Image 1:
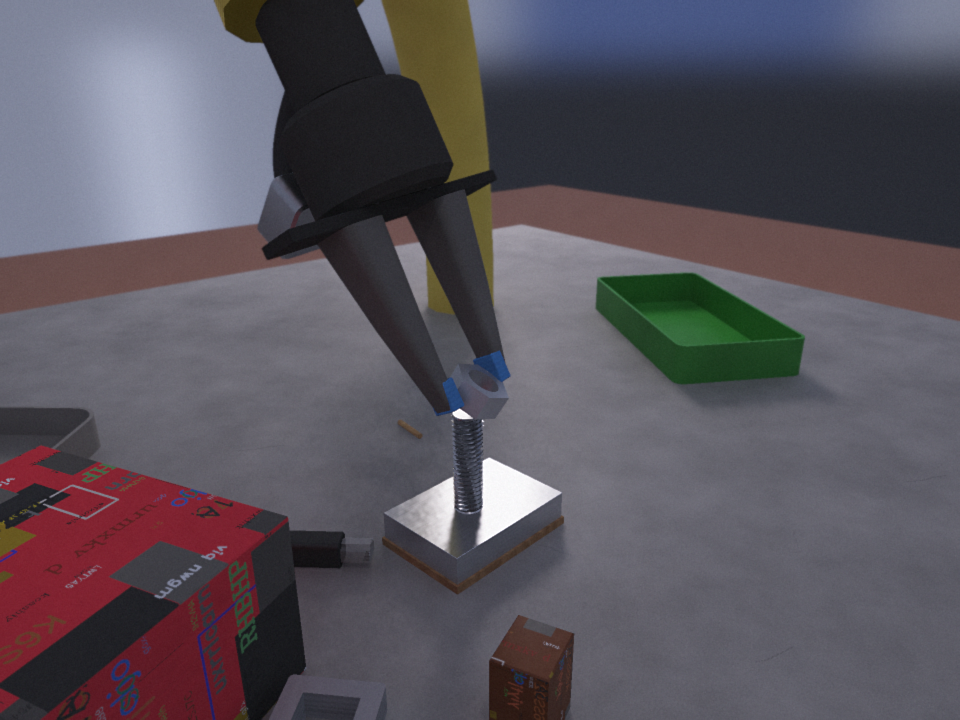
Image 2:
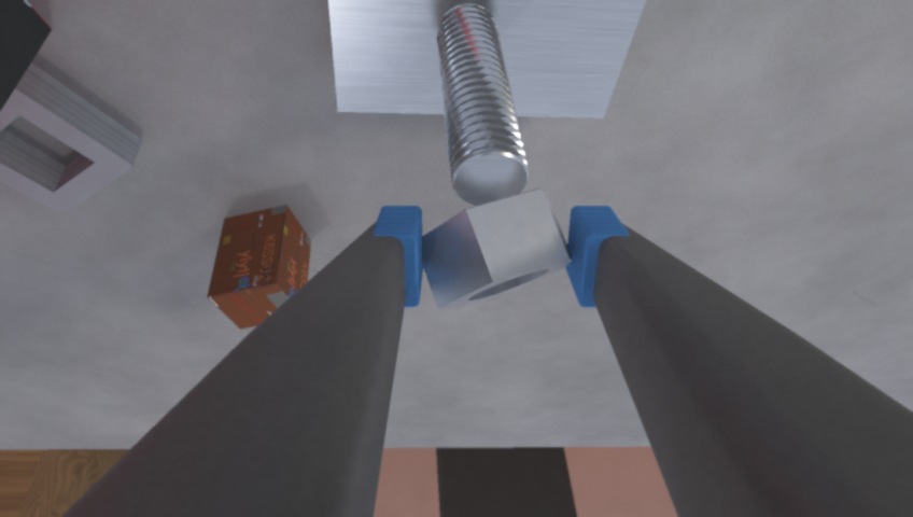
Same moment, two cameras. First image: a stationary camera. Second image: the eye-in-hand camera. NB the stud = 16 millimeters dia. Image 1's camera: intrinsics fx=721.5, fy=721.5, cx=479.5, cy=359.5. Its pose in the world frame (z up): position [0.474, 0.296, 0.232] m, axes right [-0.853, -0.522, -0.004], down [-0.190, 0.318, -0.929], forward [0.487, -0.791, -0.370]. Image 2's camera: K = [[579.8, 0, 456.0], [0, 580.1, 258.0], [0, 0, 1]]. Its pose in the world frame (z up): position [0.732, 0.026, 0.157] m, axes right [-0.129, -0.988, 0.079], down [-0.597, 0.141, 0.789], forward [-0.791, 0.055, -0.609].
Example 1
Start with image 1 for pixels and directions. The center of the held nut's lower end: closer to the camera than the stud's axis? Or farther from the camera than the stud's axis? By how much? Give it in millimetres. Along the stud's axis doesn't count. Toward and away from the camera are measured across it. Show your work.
Image 1: leading end at [469, 402], stud at [467, 412]
Image 2: leading end at [484, 220], stud at [490, 181]
Let g be the gap along the axis, d the offset away from image 1's camera, and s the offset to the right in image 1
s ≈ 1.2 mm
In image 1 it looks 5.1 mm out along the axis: 0.9 g + 0.44 d = 5.1
In image 2 it looks -2.4 mm across the axis (right is positive): 0.86 d + 0.51 s = -2.4
Solving: g = 7.4 mm, d = -3.5 mm
So: closer, 3.5 mm
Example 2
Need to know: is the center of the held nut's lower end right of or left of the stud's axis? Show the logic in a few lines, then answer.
Leading end at [469, 402], stud at [467, 412]
Gap along the axis ≈ 7.4 mm
Pushed straight on, it lands at [469, 415]
Its miss has a component of 2.3 px right
Scale that way ≈ 2.02 px/mm
Offset = 2.3 / 2.02 = 1.1 mm
So: right
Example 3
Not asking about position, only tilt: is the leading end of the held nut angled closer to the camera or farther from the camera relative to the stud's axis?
farther
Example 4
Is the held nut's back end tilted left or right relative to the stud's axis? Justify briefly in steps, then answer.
Leading end at [469, 402]
10 mm back along its center line: [479, 386]
If it were straight, that would be at [469, 383]
The difference has a component of 10.4 px right
At about 2.07 px/mm, that's 10.4 / 2.07 = 5.0 mm
Its back end leans asin(5.0 / 10) = 30° that way, so its leading end points left
So: right
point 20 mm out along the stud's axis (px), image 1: [467, 375]
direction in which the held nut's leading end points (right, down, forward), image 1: [-0.50, 0.78, 0.38]
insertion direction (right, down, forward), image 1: [0.00, 0.93, 0.37]
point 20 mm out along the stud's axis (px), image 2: [503, 261]
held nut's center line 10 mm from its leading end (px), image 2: [502, 267]
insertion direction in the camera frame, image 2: [-0.08, -0.79, 0.61]
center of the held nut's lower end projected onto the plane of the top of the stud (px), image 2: [480, 193]
